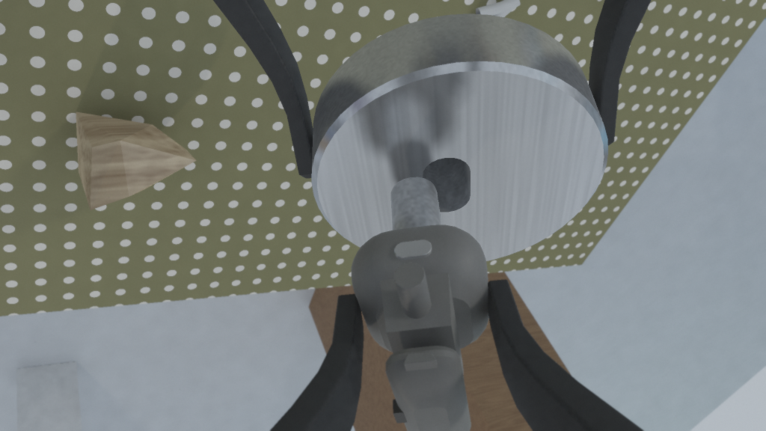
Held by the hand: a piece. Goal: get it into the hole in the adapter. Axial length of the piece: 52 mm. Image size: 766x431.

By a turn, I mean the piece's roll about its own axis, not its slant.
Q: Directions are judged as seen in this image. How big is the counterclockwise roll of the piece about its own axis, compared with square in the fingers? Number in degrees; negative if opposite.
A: +4
